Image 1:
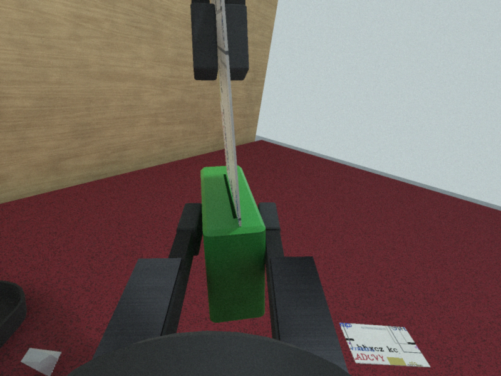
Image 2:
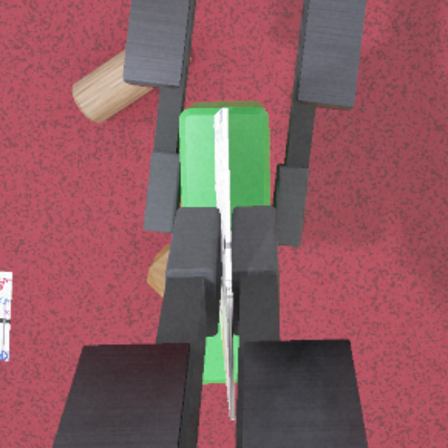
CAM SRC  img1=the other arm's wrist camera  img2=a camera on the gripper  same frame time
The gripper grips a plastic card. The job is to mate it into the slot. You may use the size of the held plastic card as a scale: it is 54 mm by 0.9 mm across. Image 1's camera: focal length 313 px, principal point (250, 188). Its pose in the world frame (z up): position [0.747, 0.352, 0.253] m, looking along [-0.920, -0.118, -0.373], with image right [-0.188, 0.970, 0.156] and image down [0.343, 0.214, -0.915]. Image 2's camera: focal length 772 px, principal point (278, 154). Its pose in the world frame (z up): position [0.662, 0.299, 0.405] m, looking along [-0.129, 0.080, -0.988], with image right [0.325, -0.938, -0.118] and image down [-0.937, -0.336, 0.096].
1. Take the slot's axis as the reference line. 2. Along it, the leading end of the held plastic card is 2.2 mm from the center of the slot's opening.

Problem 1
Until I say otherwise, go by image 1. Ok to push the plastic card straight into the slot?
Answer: No. Tilt the plastic card's rear end 3° to the right and 5° away from the viewer, pivoting on its tip. Shift the plastic card 2 mm to the left and 8 mm away from the viewer. Then slide it straight in.
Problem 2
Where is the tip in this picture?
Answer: (233, 194)
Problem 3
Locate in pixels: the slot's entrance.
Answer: (229, 192)
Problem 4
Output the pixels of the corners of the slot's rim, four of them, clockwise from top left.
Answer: (223, 174), (226, 174), (236, 217), (233, 217)
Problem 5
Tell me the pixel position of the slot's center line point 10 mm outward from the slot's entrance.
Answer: (228, 174)
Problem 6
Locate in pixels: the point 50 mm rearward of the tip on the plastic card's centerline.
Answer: (223, 86)
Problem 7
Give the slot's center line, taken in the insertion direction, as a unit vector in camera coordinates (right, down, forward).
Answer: [0.01, 0.92, 0.39]
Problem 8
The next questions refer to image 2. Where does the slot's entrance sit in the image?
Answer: (223, 237)
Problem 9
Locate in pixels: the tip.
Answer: (218, 212)
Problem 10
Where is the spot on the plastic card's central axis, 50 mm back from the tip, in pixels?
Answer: (222, 236)
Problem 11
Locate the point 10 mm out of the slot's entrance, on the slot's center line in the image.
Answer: (222, 245)
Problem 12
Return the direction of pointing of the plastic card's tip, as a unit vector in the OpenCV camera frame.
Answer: [-0.10, -0.03, 0.99]
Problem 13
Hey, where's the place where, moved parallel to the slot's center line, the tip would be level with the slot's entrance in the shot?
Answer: (218, 210)
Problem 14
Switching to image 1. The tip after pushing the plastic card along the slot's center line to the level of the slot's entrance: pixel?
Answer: (233, 199)
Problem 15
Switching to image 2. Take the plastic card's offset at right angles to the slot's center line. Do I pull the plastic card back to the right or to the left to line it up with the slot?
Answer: right
